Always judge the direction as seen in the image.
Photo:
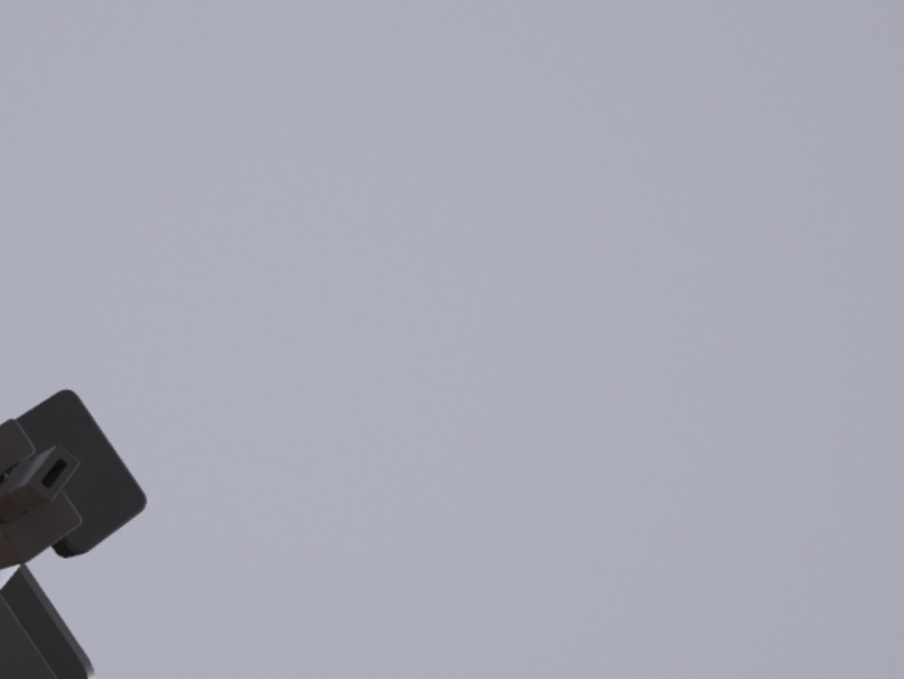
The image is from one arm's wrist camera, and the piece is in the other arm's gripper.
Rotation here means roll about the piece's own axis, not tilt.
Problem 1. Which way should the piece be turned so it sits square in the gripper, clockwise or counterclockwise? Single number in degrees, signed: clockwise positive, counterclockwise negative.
19
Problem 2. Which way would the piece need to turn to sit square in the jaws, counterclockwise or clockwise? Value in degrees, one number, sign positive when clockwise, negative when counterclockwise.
19
